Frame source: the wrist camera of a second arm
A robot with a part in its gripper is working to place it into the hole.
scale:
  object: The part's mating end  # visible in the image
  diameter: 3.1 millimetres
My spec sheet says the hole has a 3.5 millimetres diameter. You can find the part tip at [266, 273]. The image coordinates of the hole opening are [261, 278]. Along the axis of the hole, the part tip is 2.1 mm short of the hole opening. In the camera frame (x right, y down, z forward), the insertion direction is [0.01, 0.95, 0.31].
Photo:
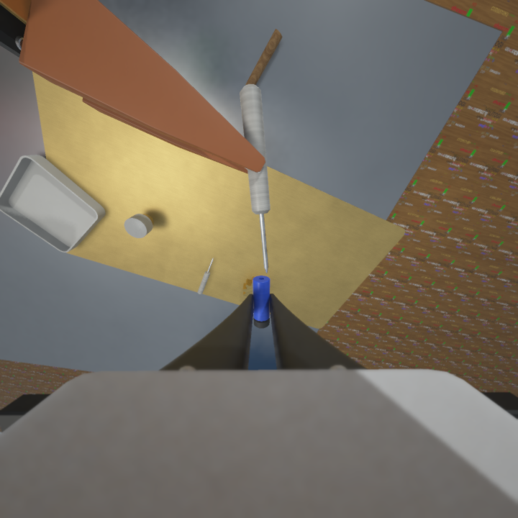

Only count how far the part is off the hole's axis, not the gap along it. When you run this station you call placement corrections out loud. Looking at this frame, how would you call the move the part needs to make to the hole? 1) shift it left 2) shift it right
1

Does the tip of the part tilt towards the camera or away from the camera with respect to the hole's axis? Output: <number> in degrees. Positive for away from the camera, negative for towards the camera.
-1

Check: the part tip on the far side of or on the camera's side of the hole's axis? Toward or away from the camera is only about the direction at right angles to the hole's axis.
Far side

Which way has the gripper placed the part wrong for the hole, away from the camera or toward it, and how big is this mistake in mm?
Away from the camera, 4 mm.

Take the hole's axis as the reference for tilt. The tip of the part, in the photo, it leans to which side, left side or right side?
right

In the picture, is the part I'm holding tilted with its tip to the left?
No

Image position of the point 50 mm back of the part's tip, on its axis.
[259, 196]

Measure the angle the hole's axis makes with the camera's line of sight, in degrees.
67°

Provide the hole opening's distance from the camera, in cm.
13.0 cm

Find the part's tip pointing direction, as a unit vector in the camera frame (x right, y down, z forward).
[0.10, 0.95, 0.29]

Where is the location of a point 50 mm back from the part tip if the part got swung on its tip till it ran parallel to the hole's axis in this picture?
[267, 195]

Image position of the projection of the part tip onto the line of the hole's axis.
[261, 275]

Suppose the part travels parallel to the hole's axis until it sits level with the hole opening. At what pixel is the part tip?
[266, 276]
